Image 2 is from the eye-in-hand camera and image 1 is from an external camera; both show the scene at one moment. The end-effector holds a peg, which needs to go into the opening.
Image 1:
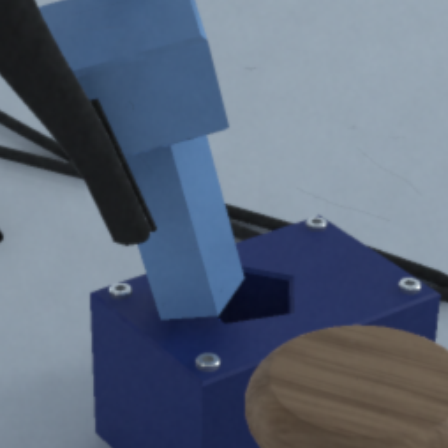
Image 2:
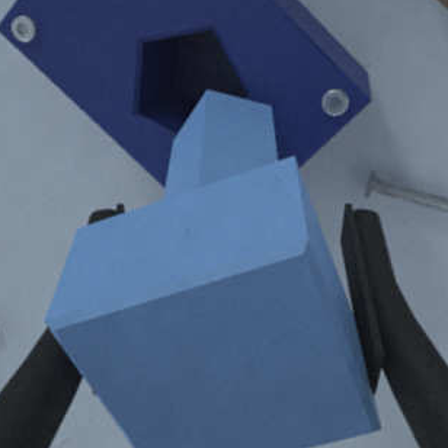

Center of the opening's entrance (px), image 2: (187, 87)
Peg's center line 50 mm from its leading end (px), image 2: (225, 276)
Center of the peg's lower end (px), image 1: (196, 291)
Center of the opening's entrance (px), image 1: (244, 293)
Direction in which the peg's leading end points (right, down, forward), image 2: [0.00, -0.54, 0.84]
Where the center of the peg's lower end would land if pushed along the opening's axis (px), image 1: (196, 309)
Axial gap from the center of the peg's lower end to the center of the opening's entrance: 5.1 mm
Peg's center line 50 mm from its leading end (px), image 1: (144, 113)

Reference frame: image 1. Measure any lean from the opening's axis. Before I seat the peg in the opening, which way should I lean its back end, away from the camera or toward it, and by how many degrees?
Away from the camera, by 7 degrees.

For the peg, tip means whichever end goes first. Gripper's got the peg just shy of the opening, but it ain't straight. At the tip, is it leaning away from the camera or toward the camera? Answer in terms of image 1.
Away

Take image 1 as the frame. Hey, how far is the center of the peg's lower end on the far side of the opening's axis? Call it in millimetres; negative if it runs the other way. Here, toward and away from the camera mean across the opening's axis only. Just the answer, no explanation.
-7.9
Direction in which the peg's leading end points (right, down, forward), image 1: [0.21, 0.72, 0.67]
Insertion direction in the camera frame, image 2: [0.16, -0.36, 0.92]
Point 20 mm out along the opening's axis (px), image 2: (163, 104)

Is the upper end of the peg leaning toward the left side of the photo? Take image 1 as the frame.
Yes

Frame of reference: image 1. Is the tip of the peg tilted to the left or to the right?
The tip is tilted to the right.

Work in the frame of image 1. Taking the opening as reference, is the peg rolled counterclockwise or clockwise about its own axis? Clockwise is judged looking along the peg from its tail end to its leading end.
Clockwise

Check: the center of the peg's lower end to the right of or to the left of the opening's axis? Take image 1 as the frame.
Left

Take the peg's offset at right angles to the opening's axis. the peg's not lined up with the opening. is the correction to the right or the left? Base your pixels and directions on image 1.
to the right
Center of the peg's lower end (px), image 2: (227, 138)
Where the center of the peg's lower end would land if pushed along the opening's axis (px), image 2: (231, 132)
